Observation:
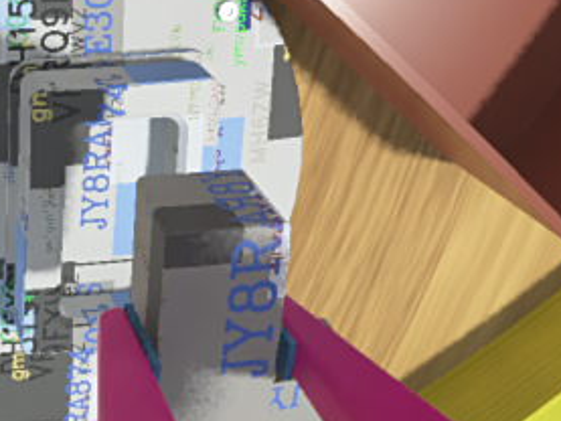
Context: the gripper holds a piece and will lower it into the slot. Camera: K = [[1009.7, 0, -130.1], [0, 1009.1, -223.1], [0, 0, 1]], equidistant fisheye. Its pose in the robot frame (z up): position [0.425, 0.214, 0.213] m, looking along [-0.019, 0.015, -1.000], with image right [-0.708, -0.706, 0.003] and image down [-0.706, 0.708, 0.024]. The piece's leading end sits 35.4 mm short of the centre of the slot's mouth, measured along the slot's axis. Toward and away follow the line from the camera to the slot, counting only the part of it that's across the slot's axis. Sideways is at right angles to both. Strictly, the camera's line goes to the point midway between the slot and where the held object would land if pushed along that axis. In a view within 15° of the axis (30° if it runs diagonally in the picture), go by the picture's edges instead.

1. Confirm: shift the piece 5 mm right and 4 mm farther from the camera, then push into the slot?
Not yet. That move goes the wrong way. Tilt the piece's back end 2 degrees right and 6 degrees farther from the camera, pivoting on its leading end. Move the piece 5 mm left and 4 mm farther from the camera. Then guide it straight in.
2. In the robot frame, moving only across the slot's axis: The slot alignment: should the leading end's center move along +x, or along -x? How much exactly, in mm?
-x, 3 mm
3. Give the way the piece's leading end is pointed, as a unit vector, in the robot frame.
[-0.12, -0.01, -0.99]
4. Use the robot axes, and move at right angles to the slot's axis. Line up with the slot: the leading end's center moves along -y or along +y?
+y
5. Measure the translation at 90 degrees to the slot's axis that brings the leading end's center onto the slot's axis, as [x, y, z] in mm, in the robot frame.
[-2.6, 5.8, 0.0]
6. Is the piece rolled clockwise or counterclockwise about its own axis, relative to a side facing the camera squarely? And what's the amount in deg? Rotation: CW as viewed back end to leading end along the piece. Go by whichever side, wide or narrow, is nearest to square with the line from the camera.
Clockwise, 26 degrees
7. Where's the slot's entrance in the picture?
[120, 225]
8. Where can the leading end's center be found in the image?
[184, 283]
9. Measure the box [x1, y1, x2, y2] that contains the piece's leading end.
[122, 167, 245, 388]
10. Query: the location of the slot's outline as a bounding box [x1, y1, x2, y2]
[59, 117, 182, 323]
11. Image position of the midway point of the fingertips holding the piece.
[189, 312]
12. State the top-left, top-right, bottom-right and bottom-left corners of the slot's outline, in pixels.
[69, 126], [182, 117], [166, 312], [59, 323]
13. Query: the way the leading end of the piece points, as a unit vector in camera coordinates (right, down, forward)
[0.09, 0.06, 0.99]
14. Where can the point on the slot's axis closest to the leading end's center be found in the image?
[168, 314]
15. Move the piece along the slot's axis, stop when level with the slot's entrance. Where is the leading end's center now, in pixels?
[133, 198]
